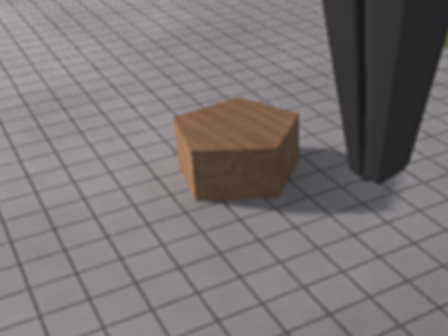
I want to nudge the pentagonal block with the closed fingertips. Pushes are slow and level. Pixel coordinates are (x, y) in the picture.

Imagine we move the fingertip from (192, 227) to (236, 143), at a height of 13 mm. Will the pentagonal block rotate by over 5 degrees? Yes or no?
No
